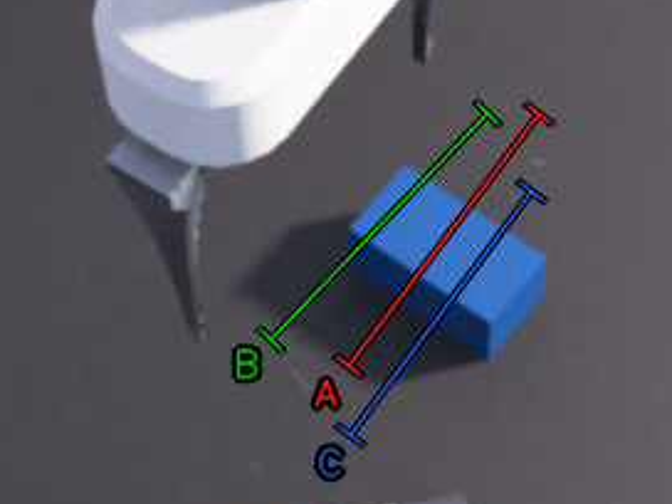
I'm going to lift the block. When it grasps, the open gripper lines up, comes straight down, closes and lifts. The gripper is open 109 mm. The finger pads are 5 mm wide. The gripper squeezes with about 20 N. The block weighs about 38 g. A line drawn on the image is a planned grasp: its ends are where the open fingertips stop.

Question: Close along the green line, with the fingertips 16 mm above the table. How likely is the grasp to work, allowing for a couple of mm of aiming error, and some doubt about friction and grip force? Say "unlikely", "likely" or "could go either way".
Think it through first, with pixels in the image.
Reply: Open fingertips: (270, 339) and (487, 113)
Way in: clear.
The fingers overlap it by 10 mm from their tips.
Width at the pads: 29 mm
Once gripped, the pads press on it about 5° from head-on.
Weight: about 38 g
Center of mass: (446, 262), 24 mm horizontally from the middle of where it's gripped
The pads can hold that.
Answer: likely
